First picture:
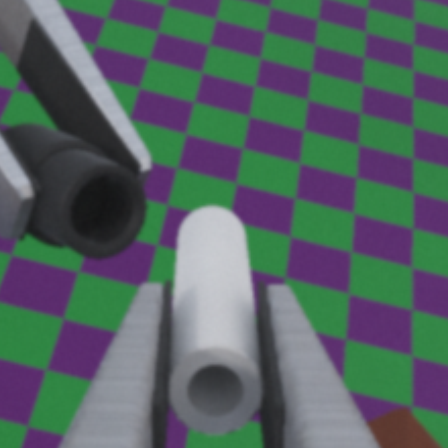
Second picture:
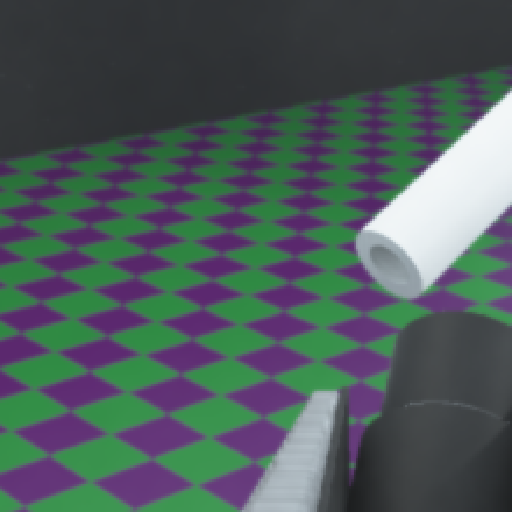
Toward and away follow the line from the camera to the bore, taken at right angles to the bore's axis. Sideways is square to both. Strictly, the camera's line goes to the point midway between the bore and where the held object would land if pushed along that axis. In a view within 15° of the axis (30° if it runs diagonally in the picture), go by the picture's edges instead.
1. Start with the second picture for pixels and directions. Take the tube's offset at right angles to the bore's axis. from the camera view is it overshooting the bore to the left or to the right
to the left
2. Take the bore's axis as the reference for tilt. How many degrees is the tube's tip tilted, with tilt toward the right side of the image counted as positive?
-30°
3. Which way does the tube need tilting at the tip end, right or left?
Right
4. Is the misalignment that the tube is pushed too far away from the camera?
Yes
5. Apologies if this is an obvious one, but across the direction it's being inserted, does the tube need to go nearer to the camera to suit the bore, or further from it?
nearer
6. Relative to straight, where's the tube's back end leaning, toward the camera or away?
It's leaning toward the camera.
